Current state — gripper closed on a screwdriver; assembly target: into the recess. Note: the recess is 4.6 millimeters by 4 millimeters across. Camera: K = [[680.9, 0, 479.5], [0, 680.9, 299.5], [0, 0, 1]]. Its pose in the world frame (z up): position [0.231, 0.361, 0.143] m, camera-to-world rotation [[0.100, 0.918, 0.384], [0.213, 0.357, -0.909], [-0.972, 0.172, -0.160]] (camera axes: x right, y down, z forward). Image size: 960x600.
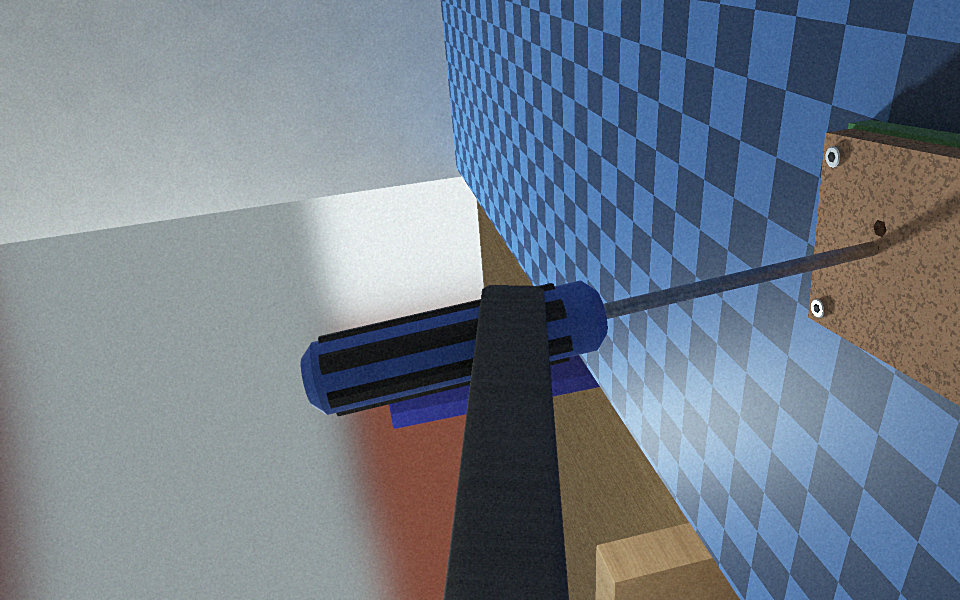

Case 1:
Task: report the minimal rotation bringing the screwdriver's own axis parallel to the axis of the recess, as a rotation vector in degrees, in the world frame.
[-3, -4, 0]

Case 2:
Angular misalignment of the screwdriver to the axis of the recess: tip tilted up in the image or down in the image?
up

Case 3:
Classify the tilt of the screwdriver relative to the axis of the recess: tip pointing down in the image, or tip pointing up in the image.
up

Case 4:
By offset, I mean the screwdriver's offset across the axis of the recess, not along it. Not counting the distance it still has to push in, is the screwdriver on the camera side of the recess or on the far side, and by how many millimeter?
On the far side, 2.7 mm.

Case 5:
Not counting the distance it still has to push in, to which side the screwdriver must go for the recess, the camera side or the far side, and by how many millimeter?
To the camera side, 2.7 mm.

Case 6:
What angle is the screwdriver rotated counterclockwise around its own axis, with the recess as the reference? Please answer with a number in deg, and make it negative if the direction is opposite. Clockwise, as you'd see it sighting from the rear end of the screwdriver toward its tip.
-21

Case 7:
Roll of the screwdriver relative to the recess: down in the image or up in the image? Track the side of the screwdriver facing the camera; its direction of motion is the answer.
down

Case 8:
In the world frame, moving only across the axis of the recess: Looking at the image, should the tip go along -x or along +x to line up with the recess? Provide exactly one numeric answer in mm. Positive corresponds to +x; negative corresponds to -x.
-5.4

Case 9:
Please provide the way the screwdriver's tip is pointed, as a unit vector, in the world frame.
[-0.08, 0.05, -1.00]

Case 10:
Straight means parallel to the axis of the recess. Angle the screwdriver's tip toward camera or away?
away

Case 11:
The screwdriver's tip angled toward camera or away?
toward

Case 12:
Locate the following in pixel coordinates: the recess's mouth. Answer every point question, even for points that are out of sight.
[879, 228]

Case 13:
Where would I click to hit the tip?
[874, 248]

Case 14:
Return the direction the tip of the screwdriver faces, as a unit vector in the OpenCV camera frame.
[0.97, -0.22, 0.08]

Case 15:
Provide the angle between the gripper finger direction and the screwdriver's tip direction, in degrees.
75°

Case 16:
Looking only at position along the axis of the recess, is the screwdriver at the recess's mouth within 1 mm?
yes

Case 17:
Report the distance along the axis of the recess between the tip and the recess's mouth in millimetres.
0.3 mm

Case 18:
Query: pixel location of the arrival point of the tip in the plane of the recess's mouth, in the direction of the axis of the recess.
[875, 248]
